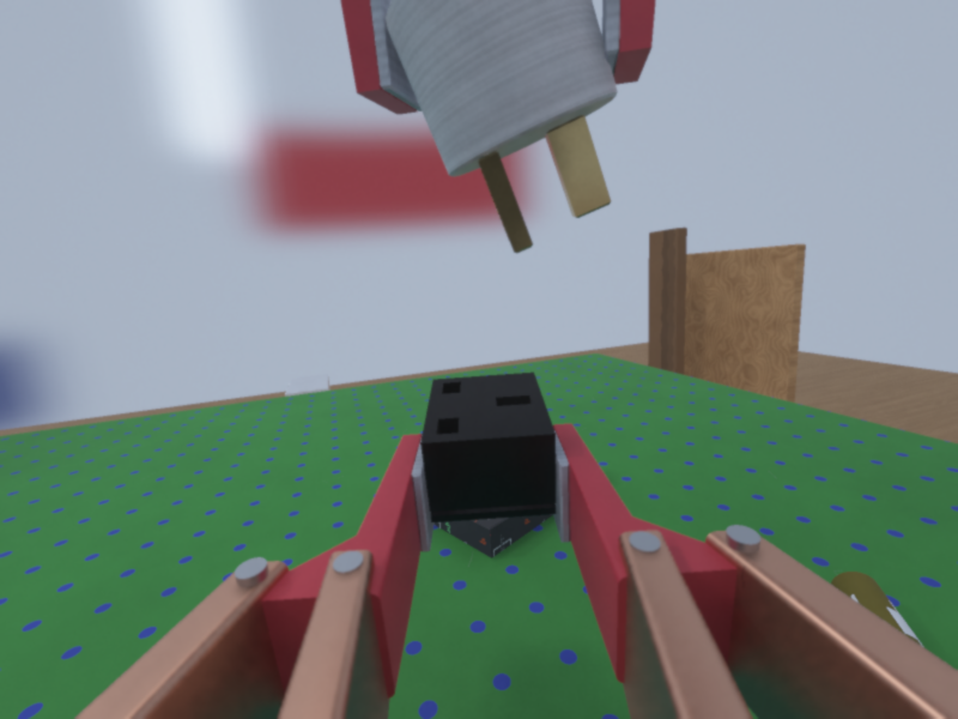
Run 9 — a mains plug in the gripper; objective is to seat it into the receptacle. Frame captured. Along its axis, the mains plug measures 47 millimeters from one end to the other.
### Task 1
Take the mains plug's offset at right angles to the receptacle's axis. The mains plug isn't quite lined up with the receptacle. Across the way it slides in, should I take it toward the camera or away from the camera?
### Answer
away
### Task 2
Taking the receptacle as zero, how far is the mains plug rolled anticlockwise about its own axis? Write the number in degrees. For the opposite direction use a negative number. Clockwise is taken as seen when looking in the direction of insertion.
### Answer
-2
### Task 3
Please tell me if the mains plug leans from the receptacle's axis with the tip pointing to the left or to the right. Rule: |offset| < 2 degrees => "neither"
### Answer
right
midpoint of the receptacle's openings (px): (485, 402)
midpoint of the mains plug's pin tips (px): (559, 225)
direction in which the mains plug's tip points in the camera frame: [0.40, 0.86, 0.32]
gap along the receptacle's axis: 44.3 mm
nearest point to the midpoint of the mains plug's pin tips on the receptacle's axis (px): (473, 230)
